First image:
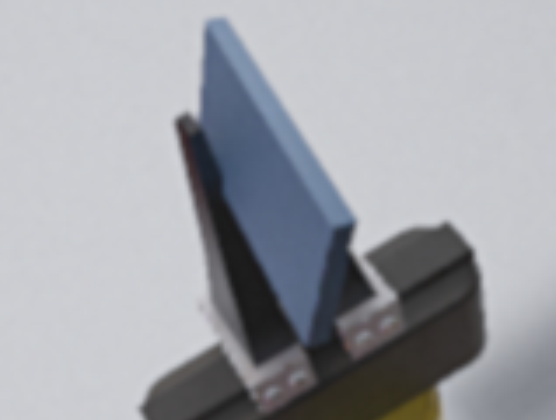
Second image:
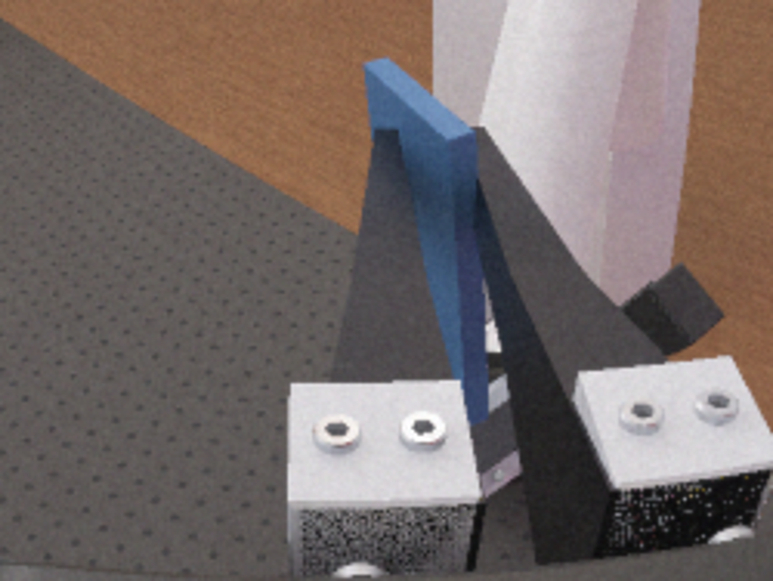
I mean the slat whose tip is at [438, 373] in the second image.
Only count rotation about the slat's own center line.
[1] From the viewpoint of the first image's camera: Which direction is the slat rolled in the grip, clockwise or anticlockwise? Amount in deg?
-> clockwise, 20°

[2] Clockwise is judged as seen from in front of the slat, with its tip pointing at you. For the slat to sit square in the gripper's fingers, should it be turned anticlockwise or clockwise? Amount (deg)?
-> anticlockwise, 20°

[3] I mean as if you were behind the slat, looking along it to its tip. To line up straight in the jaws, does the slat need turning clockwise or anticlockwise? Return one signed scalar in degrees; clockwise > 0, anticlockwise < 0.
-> 20
